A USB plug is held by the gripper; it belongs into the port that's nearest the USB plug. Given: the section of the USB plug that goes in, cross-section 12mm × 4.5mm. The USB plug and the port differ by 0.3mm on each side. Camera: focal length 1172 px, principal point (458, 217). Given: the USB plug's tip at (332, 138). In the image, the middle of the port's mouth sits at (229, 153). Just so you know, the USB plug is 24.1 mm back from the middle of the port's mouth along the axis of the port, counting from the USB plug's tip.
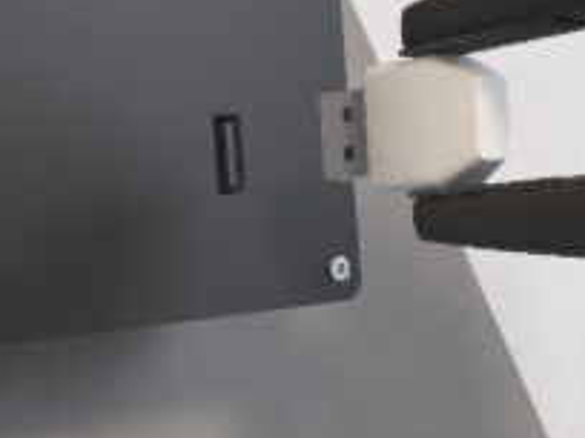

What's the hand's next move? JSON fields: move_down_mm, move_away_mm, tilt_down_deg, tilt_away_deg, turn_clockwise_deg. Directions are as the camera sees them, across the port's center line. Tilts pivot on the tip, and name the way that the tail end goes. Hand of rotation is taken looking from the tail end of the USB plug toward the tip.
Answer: {"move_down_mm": -0.1, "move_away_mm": -0.2, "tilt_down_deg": -1, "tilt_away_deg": 0, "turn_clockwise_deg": 0}

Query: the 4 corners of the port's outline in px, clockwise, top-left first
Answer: (212, 112), (239, 113), (245, 194), (218, 195)

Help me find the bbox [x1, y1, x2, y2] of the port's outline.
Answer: [212, 112, 245, 195]

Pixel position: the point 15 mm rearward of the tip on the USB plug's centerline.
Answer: (407, 128)

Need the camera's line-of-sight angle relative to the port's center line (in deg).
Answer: 36

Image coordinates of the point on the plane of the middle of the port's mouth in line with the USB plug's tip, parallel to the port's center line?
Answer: (230, 154)

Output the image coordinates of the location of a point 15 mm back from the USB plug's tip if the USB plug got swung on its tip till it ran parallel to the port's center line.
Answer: (407, 126)
